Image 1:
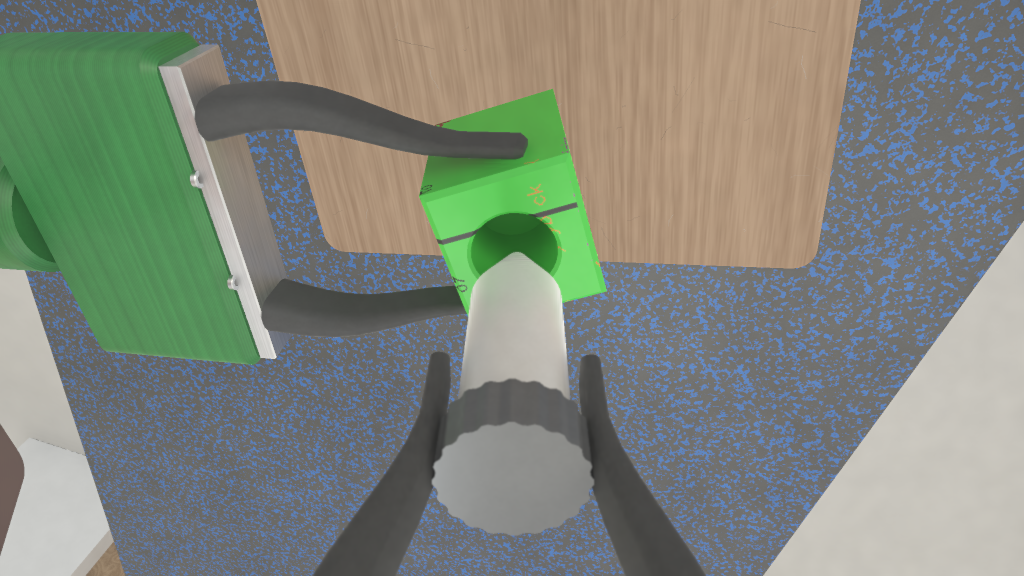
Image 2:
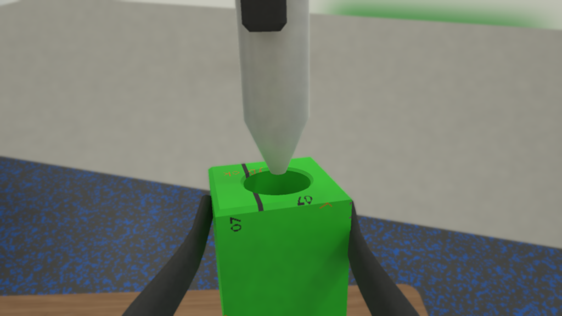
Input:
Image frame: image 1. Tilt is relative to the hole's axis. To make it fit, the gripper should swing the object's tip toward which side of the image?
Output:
Left

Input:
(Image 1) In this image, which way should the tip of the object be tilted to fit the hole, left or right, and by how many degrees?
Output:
Left, 2 degrees
